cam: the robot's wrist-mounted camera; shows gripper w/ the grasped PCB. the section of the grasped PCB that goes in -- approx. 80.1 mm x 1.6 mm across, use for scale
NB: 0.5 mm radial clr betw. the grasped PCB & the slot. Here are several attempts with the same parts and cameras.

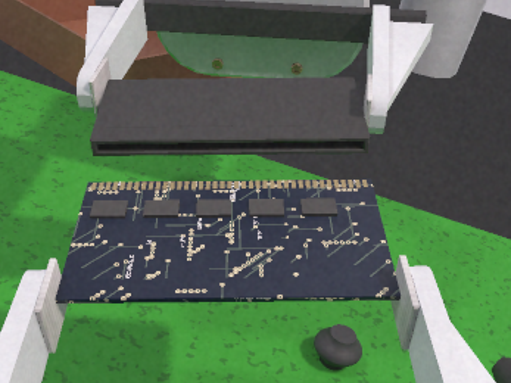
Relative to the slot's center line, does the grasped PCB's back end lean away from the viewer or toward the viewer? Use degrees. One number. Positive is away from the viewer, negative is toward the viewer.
0
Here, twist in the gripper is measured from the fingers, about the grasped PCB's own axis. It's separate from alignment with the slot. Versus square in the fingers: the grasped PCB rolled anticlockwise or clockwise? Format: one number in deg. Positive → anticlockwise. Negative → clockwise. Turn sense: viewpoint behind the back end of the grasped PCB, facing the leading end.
0
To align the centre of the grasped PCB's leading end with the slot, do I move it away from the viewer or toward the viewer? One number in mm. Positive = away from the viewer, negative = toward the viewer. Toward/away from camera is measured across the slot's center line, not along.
0.0
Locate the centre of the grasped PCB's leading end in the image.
[229, 182]
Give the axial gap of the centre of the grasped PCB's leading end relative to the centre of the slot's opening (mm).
17.9

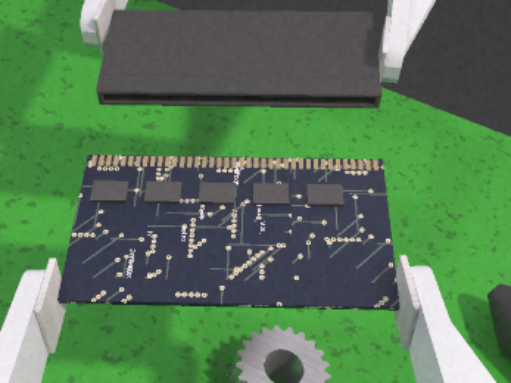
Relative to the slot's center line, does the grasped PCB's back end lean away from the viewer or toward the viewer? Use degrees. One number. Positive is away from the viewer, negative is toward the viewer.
0
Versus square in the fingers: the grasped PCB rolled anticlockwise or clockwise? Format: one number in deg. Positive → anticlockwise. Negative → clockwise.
0
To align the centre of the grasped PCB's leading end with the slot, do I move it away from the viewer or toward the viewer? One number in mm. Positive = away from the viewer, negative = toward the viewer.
3.4
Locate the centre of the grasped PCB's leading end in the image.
[234, 158]
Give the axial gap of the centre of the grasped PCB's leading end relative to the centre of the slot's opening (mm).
25.8

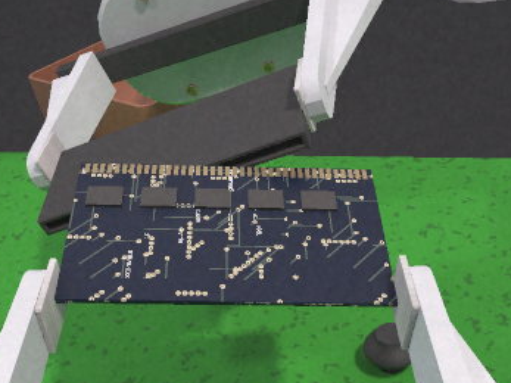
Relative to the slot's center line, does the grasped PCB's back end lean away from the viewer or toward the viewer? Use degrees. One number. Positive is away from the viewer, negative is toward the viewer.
8
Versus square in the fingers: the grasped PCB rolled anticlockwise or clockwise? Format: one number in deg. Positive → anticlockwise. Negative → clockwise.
-3
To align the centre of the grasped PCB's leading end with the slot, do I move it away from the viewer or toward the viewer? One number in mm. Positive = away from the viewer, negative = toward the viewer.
9.2
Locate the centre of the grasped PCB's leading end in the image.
[227, 167]
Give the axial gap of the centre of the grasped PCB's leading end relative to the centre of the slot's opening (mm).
1.0

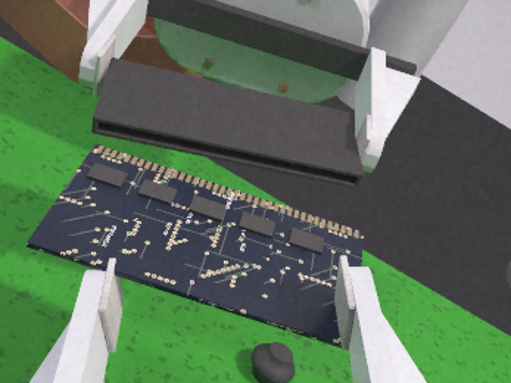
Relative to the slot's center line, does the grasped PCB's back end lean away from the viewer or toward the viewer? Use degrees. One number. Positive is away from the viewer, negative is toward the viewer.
-3
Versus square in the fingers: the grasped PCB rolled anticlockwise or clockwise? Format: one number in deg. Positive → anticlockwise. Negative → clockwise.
-16
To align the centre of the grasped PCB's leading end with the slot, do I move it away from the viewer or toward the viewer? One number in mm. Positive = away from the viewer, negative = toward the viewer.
0.1
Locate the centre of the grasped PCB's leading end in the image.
[230, 189]
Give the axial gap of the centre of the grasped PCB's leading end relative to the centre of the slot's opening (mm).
17.7

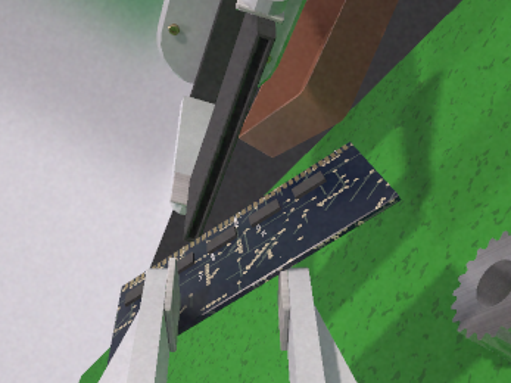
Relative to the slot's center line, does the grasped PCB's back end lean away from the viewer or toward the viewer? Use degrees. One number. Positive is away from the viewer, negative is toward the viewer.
-18
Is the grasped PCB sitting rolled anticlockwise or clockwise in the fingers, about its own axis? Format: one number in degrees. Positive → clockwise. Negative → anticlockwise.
-32
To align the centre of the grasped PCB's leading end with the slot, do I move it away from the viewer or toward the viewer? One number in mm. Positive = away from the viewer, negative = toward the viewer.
-0.8
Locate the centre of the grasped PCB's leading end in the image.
[233, 218]
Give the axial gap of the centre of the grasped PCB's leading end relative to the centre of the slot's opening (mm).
33.4

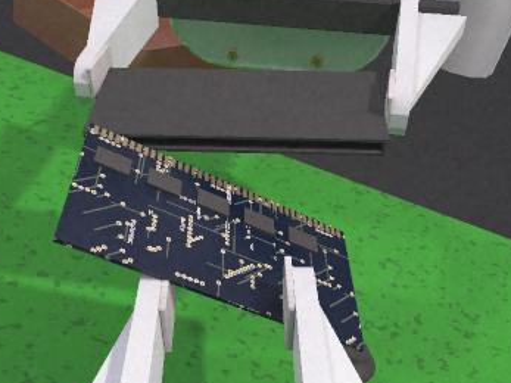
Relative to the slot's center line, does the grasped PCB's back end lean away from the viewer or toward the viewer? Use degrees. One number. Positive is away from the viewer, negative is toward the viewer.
-1
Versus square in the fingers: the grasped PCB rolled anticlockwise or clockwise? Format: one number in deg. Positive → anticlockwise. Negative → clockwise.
-29
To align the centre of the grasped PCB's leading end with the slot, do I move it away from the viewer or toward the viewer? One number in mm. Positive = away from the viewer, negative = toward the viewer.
-10.2
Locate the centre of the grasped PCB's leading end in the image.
[224, 182]
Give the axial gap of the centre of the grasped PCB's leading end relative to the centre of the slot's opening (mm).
4.2

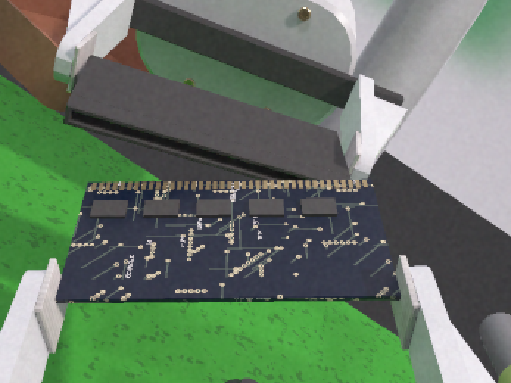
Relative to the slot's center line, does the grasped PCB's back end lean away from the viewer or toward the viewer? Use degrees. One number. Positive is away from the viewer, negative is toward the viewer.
6
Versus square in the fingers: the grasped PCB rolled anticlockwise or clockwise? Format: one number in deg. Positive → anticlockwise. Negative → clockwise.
0
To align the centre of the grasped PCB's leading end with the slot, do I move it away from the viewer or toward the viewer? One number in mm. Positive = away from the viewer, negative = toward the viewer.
-5.4
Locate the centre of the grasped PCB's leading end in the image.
[229, 182]
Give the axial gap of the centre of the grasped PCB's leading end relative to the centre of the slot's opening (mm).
4.3

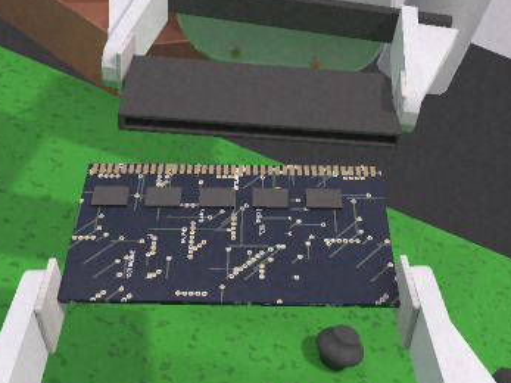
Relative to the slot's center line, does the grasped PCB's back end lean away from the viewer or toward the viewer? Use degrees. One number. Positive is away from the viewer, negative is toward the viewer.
10
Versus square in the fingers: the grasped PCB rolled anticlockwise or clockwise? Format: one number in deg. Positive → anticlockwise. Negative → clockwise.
0
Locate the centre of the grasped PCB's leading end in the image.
[233, 166]
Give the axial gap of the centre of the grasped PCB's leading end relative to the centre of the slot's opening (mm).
17.5
